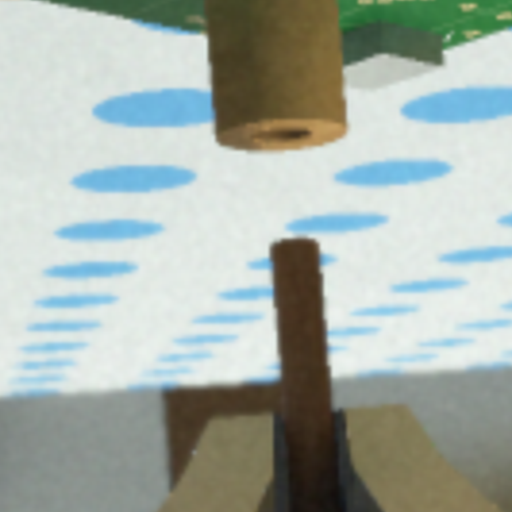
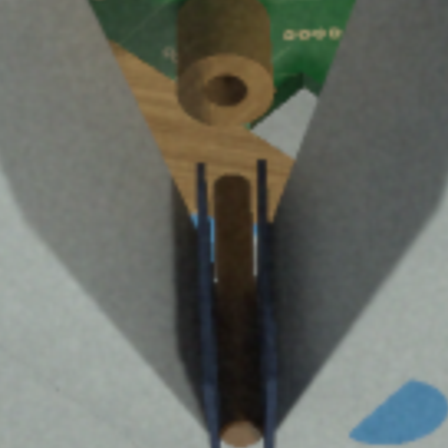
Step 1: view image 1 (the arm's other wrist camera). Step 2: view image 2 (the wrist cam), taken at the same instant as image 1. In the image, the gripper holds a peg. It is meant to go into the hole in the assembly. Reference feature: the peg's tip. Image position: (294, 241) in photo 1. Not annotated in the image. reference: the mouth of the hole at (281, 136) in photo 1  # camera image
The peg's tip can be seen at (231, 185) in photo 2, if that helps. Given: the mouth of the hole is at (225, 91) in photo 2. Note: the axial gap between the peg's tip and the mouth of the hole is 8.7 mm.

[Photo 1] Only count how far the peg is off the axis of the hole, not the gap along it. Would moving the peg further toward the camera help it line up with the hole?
Yes
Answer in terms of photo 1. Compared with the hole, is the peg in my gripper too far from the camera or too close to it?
It's too far from the camera.
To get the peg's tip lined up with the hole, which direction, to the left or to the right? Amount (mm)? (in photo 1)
left, 0.3 mm
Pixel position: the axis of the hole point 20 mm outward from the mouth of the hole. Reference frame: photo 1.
(299, 345)
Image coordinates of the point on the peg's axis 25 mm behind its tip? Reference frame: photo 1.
(314, 491)
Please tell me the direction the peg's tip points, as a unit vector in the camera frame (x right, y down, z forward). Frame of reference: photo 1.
[-0.09, -1.00, 0.05]
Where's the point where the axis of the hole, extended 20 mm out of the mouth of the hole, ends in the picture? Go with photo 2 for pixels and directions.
(229, 206)
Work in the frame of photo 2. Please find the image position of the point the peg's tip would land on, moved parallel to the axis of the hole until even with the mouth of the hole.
(230, 137)
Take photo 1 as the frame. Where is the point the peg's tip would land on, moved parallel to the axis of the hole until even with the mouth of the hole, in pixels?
(287, 155)
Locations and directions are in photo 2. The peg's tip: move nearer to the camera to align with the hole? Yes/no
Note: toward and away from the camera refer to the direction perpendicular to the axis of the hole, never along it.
yes
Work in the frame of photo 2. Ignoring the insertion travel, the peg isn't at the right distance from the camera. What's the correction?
Bring it closer to the camera.
